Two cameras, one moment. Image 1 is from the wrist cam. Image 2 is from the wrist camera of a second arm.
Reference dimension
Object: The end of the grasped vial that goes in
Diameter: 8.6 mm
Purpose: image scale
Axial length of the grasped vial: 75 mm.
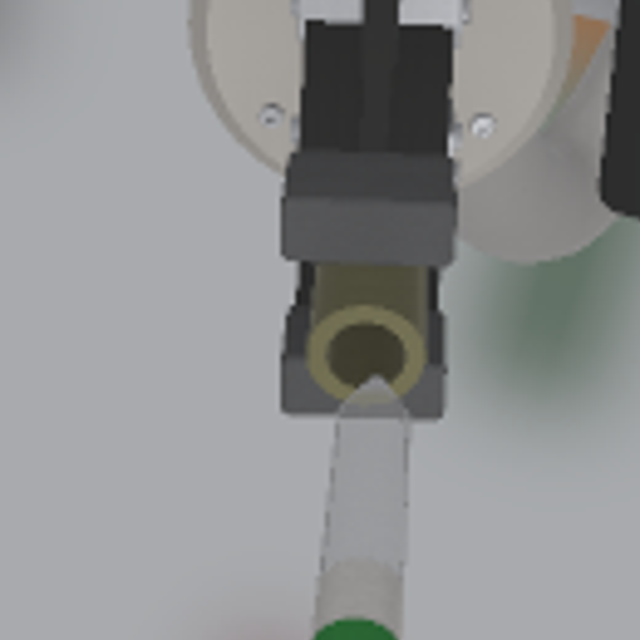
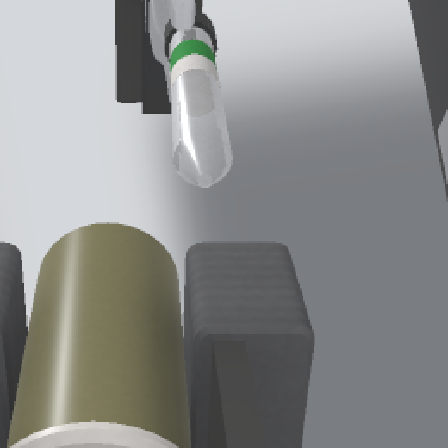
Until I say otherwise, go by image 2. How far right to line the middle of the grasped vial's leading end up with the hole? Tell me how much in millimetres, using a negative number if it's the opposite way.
-12.8
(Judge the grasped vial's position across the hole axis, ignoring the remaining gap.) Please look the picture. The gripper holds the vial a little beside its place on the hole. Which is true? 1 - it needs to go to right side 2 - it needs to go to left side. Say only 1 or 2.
2
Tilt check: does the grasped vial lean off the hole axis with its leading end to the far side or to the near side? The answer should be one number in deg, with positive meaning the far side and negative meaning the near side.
-1
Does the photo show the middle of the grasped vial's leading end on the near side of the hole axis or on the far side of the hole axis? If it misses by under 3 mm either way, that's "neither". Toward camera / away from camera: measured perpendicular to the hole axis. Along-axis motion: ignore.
neither
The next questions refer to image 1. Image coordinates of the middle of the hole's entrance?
(366, 356)
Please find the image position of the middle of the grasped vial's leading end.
(376, 384)
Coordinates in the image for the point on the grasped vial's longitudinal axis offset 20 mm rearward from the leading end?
(368, 486)
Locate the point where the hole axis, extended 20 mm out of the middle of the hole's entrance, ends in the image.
(361, 445)
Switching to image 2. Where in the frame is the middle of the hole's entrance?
(108, 285)
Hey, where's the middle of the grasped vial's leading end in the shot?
(205, 180)
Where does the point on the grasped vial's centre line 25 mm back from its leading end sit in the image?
(198, 117)
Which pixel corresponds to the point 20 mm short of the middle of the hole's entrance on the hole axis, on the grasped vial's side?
(112, 206)
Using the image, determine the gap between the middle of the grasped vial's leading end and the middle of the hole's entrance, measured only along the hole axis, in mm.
24.7
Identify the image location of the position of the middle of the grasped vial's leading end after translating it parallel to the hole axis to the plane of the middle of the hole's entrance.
(218, 273)
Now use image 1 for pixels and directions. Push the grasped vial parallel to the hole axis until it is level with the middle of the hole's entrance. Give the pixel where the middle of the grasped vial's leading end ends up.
(380, 277)
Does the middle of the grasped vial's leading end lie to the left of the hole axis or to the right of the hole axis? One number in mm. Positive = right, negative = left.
1.5
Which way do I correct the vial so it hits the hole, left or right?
left
